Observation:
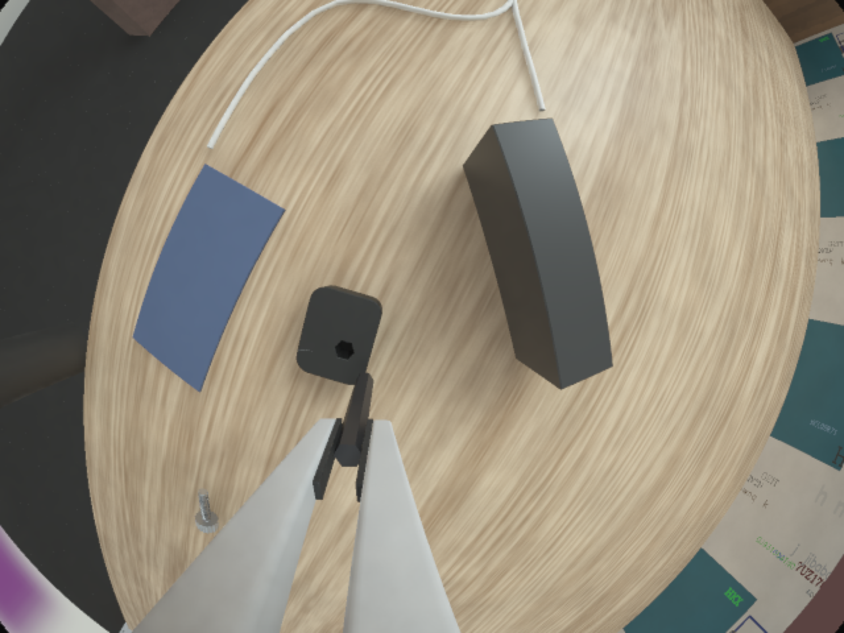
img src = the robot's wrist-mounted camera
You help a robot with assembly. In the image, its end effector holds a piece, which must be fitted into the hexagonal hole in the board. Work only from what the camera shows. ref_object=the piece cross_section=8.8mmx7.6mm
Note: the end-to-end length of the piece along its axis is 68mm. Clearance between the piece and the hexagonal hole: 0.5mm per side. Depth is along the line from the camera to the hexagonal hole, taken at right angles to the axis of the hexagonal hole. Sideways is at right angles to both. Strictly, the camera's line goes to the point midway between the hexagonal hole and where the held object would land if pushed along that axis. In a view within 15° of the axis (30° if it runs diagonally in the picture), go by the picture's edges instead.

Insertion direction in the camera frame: [-0.10, -0.13, 0.99]
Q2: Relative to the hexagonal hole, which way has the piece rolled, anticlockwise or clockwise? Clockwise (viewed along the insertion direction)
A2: Anticlockwise
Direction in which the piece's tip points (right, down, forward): [-0.10, -0.13, 0.99]
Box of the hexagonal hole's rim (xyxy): [335, 341, 353, 359]
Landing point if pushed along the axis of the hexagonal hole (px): (365, 375)
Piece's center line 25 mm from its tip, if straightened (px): (360, 400)
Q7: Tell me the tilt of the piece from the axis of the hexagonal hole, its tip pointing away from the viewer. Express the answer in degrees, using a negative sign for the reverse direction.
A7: 0
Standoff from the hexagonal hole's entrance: 7.1 mm
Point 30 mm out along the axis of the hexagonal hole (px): (334, 367)
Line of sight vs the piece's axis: 19 degrees
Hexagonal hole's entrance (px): (344, 350)
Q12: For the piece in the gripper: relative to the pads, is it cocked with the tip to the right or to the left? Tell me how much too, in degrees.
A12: 1 degree left
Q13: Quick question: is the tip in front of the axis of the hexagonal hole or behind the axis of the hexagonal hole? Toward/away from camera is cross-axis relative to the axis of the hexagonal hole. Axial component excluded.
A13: Behind
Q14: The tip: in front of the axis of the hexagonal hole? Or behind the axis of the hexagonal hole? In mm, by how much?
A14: 8.2 mm behind
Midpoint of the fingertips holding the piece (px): (355, 425)
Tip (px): (364, 380)
